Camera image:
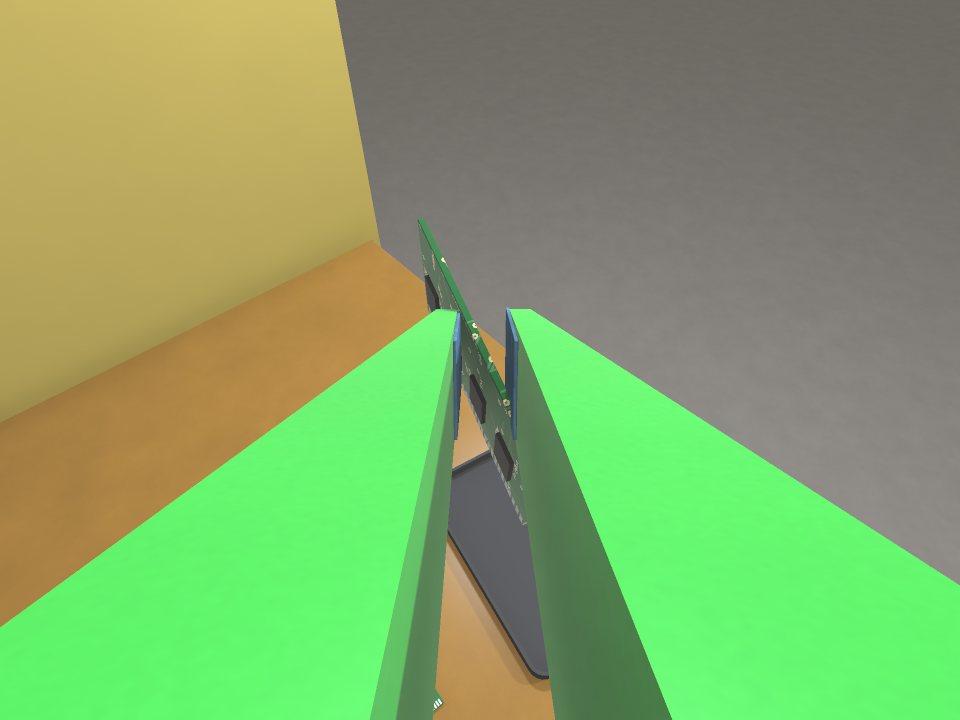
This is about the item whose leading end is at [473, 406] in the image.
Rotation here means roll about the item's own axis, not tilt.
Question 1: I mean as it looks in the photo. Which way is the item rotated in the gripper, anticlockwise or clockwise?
anticlockwise

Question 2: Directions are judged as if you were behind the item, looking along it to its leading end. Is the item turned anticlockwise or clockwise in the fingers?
anticlockwise

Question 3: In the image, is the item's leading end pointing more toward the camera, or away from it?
away

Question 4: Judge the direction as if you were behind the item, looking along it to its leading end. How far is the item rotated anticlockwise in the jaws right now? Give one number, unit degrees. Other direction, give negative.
22.1
